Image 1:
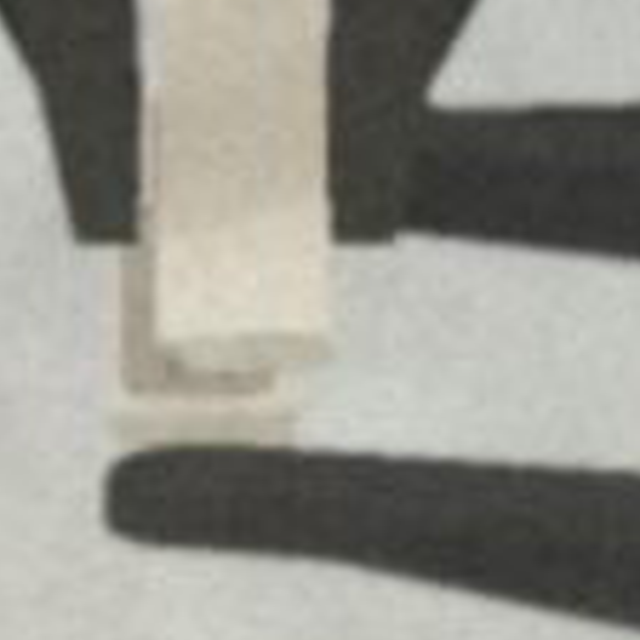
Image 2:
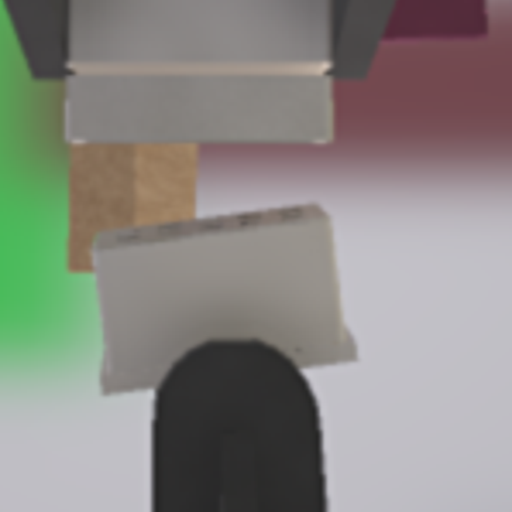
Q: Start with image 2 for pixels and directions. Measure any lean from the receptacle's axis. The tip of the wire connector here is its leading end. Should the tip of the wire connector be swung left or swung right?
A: It should be swung right.
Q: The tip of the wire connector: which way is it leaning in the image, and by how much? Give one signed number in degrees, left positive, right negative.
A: 7°
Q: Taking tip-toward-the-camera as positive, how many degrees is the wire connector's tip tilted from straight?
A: 6 degrees
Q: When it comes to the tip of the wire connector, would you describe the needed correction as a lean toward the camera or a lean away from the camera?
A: Away
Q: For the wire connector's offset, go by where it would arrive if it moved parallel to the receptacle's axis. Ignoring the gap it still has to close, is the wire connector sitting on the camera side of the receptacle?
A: Yes
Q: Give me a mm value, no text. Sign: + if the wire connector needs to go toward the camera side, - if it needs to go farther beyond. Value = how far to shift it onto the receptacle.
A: -5.0
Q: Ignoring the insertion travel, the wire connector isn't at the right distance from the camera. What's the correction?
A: Move it farther from the camera.
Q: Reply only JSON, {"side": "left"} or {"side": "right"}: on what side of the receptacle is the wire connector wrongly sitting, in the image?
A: {"side": "right"}
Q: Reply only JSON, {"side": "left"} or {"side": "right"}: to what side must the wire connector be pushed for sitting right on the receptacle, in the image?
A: {"side": "left"}
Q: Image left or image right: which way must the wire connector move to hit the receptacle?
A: Image left
